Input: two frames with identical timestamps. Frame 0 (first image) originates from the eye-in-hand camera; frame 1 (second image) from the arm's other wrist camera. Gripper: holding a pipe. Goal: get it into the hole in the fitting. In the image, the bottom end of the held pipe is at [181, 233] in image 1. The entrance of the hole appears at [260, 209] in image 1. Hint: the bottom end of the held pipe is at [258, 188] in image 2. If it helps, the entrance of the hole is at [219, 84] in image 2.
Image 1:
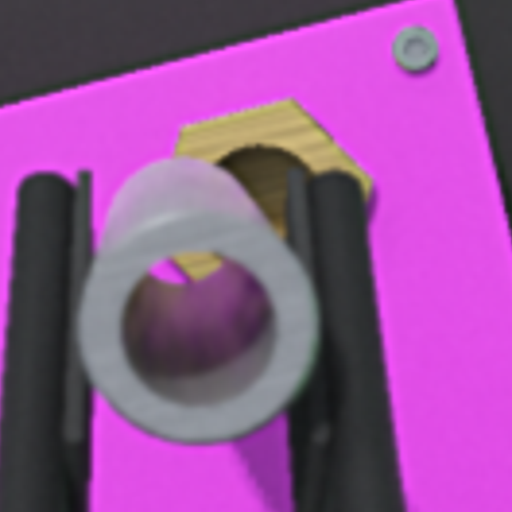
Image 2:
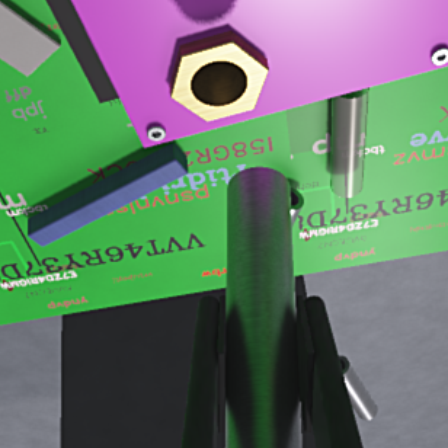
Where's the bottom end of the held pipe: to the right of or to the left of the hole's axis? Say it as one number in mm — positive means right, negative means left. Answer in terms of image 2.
5.7
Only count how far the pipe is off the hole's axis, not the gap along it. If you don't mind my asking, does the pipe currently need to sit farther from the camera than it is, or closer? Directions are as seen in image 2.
closer
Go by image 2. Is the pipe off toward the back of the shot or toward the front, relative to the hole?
Toward the back
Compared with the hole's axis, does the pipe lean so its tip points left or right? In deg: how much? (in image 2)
right, 6°
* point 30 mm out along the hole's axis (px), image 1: [245, 231]
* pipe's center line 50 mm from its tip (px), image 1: [191, 290]
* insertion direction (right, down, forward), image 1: [0.12, -0.11, 0.99]
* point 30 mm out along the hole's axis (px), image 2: [231, 169]
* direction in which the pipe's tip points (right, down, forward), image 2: [0.00, -0.84, 0.54]
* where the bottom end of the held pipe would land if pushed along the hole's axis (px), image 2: [241, 83]
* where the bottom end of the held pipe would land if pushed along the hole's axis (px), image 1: [210, 207]
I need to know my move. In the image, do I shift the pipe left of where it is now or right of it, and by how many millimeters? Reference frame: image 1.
Right of it, 5.8 mm
